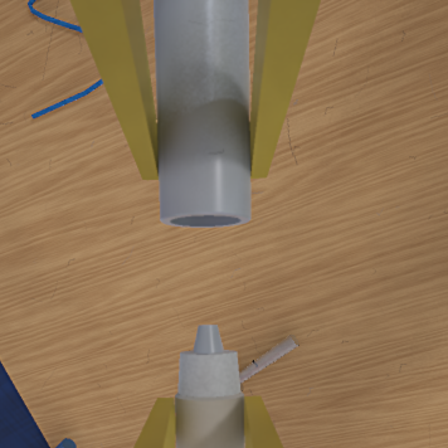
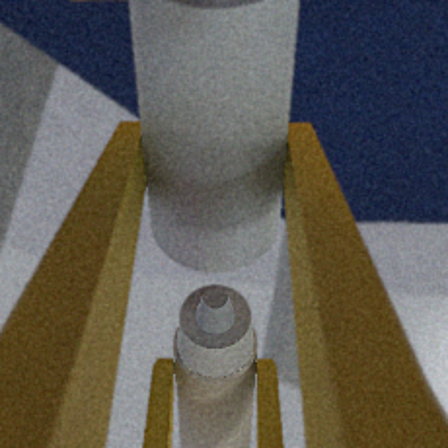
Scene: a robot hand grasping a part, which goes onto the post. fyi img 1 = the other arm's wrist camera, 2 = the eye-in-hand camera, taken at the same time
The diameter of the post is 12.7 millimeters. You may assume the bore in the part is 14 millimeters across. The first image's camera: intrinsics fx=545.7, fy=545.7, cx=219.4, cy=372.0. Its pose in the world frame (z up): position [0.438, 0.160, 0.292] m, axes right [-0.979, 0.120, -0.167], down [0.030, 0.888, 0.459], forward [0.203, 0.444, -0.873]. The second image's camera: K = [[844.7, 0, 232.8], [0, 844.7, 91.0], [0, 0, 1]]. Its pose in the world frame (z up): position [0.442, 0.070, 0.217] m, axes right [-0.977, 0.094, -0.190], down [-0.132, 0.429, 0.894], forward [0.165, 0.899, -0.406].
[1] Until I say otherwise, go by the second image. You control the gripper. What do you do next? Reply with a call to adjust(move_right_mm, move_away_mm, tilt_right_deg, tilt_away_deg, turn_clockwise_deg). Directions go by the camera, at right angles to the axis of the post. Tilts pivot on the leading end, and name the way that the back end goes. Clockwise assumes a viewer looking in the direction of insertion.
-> adjust(0.0, 0.0, 0, 0, 0)
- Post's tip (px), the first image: (207,325)
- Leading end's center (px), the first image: (205,221)
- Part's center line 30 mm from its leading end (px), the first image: (202,58)
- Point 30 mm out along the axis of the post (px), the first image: (204,169)
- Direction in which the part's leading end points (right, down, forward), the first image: [0.02, 0.99, 0.12]
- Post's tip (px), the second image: (215,297)
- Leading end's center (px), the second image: (215,218)
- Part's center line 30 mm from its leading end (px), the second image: (214,57)
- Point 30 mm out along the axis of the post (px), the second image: (214,173)
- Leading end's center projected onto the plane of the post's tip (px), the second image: (215,297)
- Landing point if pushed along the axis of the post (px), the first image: (207,325)
